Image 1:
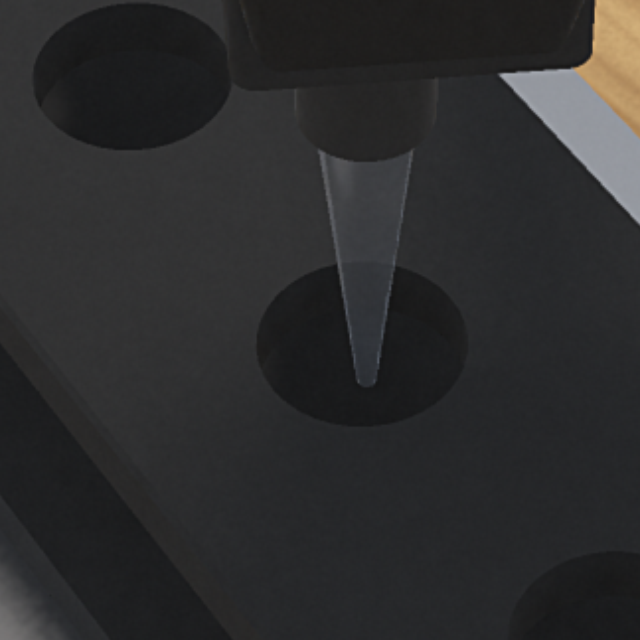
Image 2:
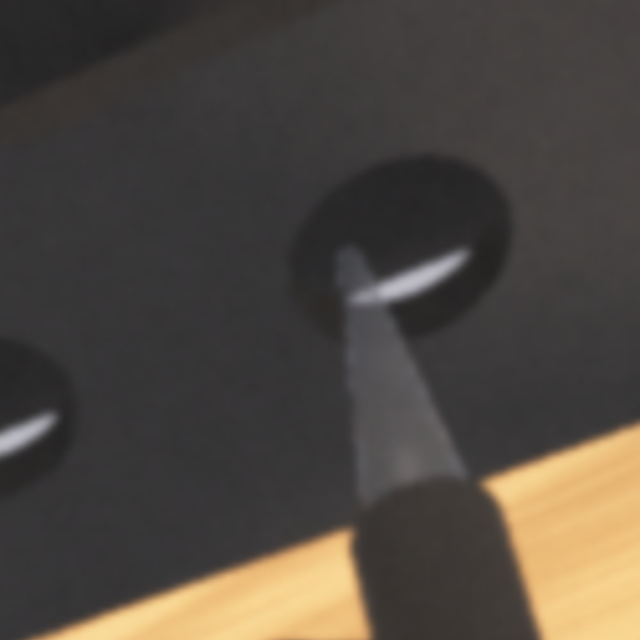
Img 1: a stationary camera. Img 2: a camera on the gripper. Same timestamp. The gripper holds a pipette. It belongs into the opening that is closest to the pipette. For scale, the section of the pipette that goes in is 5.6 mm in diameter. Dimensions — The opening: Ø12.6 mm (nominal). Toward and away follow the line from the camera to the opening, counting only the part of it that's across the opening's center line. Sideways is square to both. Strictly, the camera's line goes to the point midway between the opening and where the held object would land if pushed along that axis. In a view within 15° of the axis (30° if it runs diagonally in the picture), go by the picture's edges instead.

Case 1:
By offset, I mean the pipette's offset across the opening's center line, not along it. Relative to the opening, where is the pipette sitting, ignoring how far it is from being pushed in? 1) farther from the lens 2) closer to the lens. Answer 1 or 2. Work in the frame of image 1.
2

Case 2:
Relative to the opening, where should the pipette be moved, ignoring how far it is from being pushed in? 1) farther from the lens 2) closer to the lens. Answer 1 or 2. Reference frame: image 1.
1

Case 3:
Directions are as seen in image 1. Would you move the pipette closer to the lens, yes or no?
No
